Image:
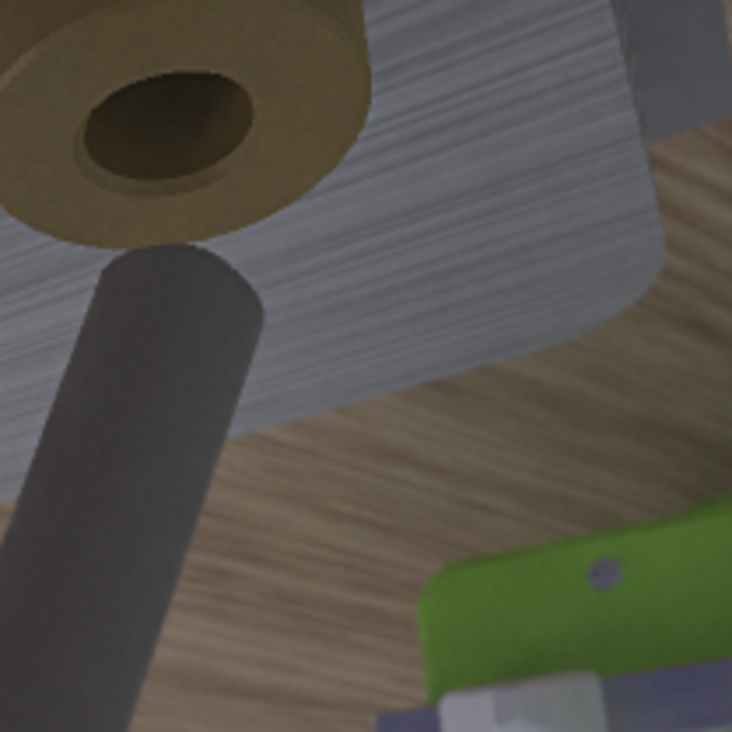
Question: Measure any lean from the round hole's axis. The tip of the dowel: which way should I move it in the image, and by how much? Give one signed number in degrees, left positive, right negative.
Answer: 20°
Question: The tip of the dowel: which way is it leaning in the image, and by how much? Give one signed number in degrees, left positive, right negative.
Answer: -20°
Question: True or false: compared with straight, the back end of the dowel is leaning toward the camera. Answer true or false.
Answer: true
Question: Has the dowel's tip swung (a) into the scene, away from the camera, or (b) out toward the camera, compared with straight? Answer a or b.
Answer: a
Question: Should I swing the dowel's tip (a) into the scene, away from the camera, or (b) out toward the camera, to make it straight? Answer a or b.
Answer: b
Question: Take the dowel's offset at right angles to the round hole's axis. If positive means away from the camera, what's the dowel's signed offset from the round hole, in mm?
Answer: -1 mm
